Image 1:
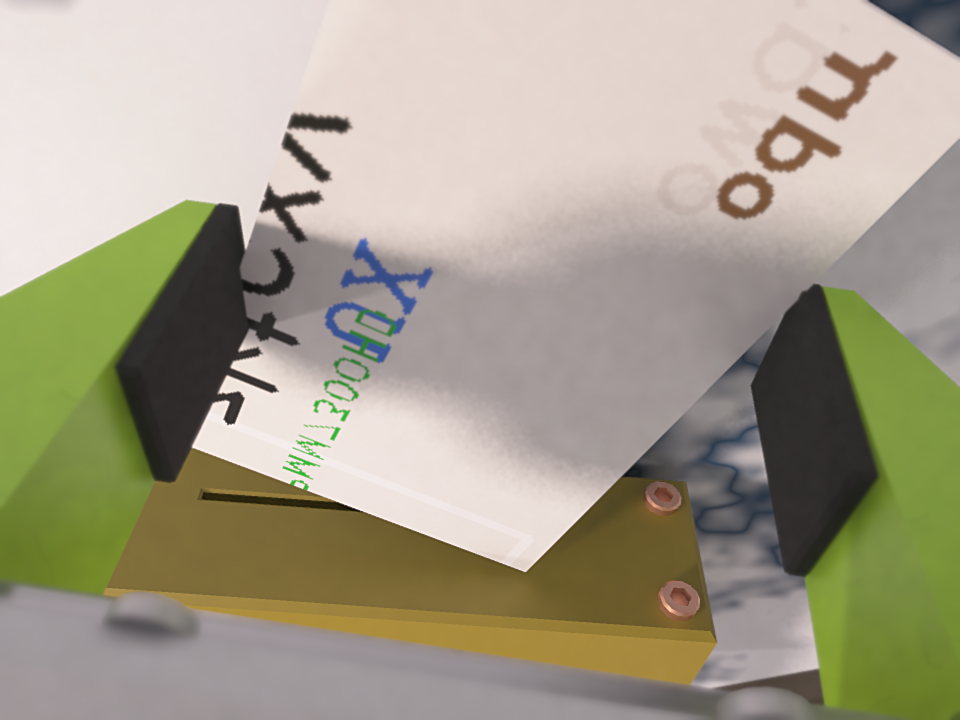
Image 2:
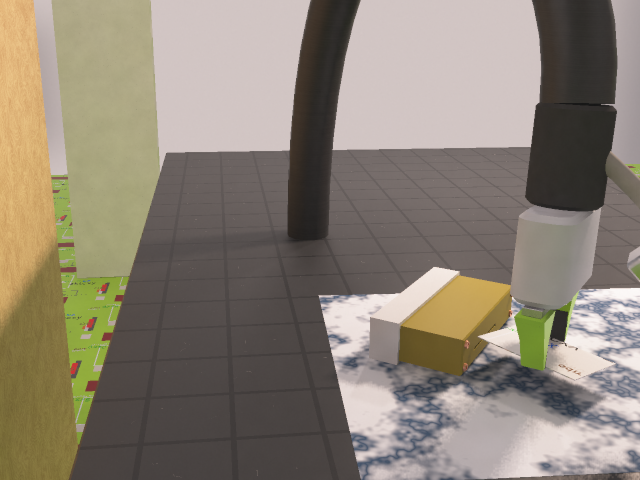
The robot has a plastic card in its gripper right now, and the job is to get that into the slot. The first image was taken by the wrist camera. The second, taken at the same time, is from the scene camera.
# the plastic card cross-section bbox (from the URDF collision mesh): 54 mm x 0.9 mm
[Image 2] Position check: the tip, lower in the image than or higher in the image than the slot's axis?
Higher
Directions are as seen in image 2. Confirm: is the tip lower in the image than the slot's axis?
No
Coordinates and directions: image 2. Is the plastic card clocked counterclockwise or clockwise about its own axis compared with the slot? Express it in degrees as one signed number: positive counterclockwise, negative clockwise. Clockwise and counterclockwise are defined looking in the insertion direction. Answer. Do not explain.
-5
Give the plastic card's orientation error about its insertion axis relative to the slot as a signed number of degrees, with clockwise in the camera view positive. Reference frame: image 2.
5°
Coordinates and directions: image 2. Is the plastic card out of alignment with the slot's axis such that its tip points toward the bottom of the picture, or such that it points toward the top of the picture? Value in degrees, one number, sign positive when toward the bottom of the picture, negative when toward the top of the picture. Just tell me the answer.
-9
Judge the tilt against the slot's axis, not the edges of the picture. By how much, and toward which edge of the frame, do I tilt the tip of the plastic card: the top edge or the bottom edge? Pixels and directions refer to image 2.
9° toward the bottom edge
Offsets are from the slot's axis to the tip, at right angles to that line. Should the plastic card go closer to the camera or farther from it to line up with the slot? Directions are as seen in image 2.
Farther
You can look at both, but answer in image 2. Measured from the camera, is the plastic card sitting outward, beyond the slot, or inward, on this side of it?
Inward
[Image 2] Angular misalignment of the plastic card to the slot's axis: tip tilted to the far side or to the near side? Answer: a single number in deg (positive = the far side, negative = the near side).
19
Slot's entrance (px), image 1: (370, 506)
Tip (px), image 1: (362, 509)
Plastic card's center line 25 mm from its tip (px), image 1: (429, 405)
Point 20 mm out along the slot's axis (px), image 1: (368, 427)
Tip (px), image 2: (498, 330)
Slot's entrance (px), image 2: (485, 336)
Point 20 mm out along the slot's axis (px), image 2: (509, 342)
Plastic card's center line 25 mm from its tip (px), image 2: (524, 341)
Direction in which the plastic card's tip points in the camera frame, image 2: [-0.63, -0.26, 0.73]
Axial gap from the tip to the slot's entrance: 10.7 mm
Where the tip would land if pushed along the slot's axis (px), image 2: (485, 327)
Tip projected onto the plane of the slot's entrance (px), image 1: (363, 548)
